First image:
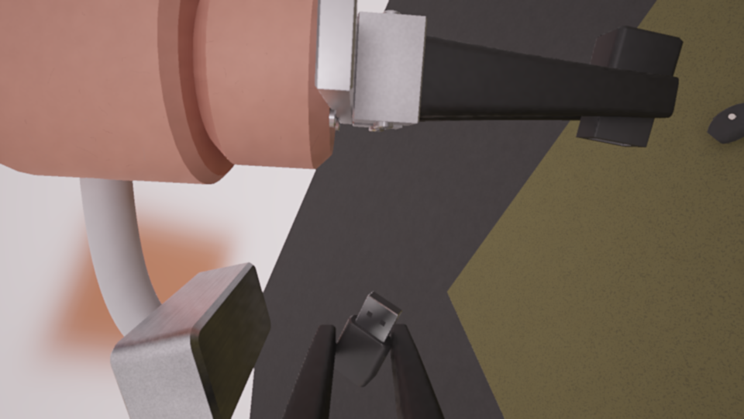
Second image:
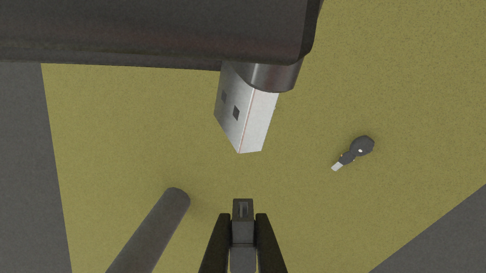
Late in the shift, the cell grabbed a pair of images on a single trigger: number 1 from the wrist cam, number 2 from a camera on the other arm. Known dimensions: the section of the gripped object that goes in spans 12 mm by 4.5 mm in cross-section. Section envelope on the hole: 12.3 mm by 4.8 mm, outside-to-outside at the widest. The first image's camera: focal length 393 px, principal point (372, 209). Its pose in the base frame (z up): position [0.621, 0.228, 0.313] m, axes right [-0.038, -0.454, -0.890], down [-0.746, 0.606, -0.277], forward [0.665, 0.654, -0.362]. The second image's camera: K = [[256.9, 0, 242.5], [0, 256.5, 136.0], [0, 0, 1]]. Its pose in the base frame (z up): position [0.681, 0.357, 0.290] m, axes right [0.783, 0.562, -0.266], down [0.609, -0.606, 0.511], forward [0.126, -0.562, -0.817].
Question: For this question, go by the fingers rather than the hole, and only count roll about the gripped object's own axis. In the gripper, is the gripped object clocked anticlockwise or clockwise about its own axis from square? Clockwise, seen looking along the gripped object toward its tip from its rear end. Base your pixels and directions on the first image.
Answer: anticlockwise

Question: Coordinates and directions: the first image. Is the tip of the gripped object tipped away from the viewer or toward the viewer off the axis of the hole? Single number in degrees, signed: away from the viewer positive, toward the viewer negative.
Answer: -6

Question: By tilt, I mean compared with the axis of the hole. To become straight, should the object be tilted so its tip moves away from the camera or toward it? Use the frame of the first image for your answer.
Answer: It should be tilted so its tip moves away from the camera.

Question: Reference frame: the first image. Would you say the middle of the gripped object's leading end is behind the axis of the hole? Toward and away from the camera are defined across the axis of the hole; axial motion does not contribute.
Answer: no

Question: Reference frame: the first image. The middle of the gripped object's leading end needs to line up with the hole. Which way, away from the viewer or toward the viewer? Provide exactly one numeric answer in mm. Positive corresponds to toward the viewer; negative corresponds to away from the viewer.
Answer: -24.6

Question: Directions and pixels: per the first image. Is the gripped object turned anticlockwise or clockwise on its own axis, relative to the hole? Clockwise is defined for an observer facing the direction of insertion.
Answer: anticlockwise

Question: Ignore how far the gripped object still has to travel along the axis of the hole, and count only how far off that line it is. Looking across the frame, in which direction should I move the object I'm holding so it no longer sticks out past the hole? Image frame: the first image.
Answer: To the right.

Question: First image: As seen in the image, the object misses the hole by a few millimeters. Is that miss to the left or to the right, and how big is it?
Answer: To the left, 56.8 mm

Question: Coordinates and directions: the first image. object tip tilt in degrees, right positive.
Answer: 16

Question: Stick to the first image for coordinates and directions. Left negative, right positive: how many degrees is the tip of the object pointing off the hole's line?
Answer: 16°

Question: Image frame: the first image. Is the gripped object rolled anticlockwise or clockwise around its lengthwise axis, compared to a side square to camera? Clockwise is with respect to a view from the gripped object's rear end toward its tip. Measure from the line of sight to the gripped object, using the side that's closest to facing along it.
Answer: anticlockwise
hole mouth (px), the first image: (609, 142)
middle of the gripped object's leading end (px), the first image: (385, 302)
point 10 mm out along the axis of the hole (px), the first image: (601, 172)
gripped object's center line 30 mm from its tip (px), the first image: (351, 367)
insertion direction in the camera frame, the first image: [0.18, -0.97, -0.16]
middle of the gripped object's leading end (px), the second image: (235, 132)
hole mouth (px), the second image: (242, 209)
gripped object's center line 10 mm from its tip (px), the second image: (247, 79)
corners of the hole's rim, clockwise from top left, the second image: (238, 201), (247, 201), (248, 217), (237, 217)
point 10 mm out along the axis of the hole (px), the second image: (242, 192)
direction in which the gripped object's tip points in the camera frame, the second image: [-0.20, 0.81, 0.56]
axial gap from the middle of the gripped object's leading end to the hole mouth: 65.3 mm
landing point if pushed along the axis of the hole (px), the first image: (425, 105)
